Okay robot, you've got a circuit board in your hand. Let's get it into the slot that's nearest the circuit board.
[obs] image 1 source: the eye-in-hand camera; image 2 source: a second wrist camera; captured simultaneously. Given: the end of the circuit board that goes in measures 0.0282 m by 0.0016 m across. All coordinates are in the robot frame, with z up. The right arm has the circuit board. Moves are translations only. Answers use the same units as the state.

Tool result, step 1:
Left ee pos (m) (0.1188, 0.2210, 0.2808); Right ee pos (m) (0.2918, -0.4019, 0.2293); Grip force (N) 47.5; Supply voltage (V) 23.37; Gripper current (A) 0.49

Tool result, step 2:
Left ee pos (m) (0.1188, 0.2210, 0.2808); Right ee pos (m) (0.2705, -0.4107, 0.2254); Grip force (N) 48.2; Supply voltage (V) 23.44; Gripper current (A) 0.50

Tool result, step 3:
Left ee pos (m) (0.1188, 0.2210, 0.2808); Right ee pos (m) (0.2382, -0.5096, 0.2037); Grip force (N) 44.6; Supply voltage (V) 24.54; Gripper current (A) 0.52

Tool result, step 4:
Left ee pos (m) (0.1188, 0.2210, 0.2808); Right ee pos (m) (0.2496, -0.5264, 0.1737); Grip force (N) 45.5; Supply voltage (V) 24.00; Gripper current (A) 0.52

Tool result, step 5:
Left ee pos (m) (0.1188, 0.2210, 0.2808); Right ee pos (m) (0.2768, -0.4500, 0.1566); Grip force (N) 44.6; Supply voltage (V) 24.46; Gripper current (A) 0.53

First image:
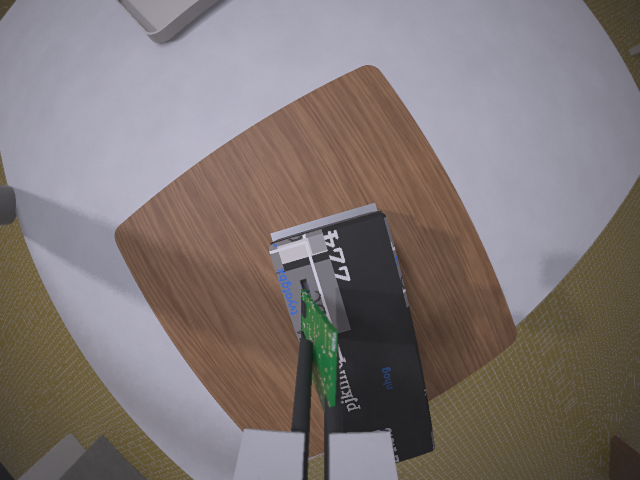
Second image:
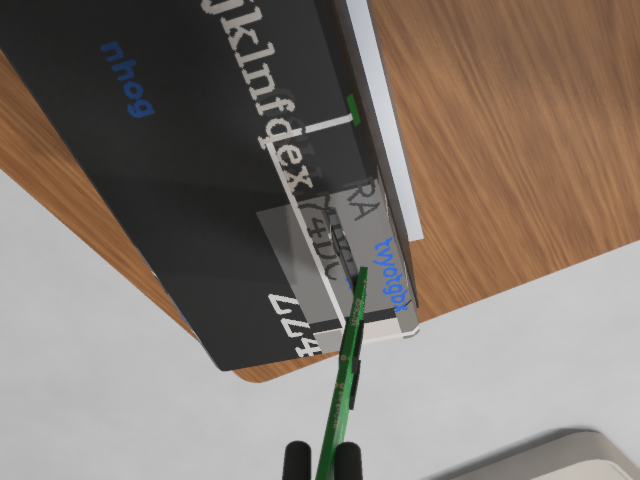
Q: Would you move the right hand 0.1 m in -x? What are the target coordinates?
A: (0.1768, -0.4500, 0.1566)
